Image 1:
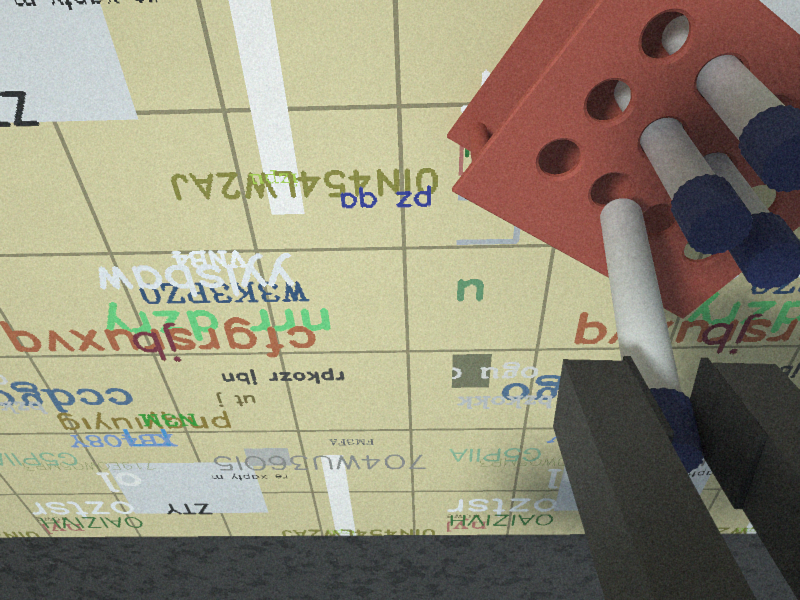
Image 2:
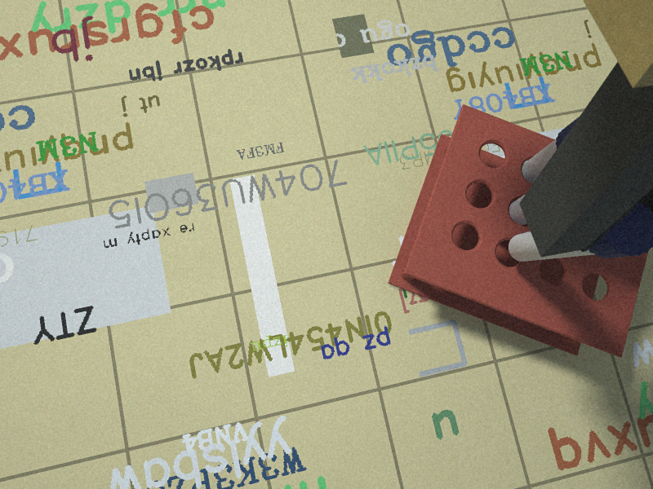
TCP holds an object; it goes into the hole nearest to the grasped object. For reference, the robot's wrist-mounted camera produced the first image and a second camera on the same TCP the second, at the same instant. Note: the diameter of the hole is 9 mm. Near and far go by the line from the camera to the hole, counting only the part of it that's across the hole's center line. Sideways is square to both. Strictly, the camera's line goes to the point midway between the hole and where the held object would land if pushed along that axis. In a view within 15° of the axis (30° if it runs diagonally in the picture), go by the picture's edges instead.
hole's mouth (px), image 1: (611, 192)
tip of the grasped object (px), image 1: (620, 212)
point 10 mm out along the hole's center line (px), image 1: (623, 217)
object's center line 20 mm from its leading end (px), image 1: (632, 279)
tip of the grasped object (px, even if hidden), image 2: (521, 247)
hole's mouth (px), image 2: (510, 252)
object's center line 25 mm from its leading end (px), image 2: (556, 241)
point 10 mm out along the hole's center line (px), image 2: (524, 247)
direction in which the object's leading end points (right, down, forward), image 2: [0.01, 0.06, 1.00]
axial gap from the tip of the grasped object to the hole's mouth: 8 mm
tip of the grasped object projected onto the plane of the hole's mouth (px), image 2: (509, 252)
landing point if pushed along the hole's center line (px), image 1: (611, 191)
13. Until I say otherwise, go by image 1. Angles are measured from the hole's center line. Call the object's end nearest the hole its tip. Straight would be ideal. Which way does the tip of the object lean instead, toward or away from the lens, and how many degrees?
Toward the lens, 2°
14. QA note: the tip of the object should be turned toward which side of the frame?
Left
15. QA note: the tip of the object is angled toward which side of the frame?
Right
